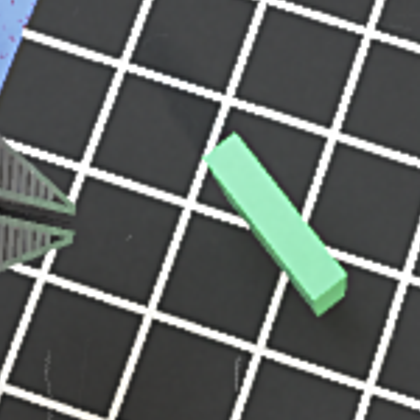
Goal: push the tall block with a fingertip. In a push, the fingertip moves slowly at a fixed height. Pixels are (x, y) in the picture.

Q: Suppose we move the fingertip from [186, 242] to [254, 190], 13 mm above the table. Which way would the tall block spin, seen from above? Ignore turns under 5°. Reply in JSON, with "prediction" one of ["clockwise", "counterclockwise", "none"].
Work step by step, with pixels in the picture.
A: In the picture, it goes mostly right.
The center of mass is at [280, 233]. Projected to the push's height, it's at [284, 244].
The push's line passes above the center of mass.
Pushing right, above the center of mass, turns it clockwise.
Answer: {"prediction": "clockwise"}
